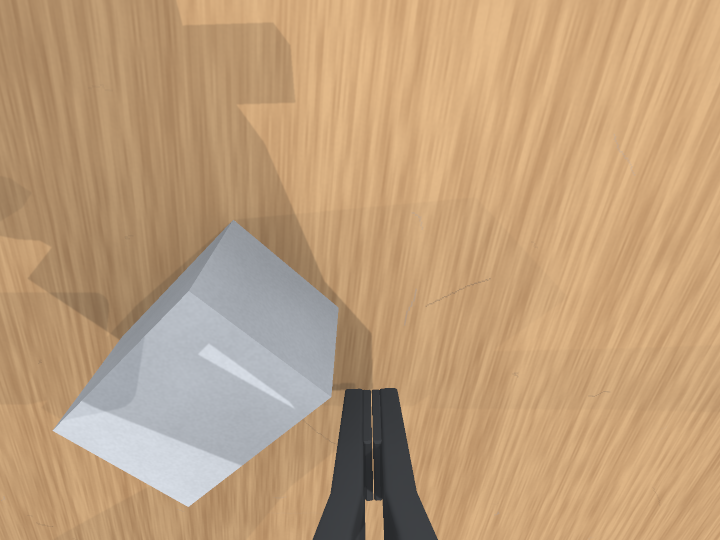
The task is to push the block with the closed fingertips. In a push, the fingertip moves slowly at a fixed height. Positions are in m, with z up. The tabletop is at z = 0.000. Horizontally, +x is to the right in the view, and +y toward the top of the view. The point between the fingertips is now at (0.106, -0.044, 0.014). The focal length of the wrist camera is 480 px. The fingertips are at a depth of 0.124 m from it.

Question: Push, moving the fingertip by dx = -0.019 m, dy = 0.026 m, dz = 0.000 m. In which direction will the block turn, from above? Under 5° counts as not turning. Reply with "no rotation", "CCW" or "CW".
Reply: CCW
